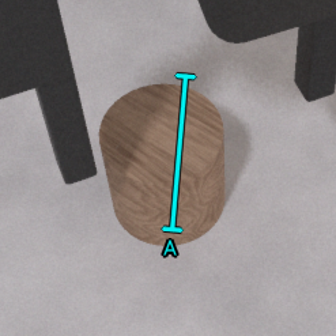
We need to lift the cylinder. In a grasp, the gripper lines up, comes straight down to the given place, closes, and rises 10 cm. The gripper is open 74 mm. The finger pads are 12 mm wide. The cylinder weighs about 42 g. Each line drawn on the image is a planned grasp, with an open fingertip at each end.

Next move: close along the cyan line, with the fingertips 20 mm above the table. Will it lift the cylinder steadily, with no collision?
Yes.
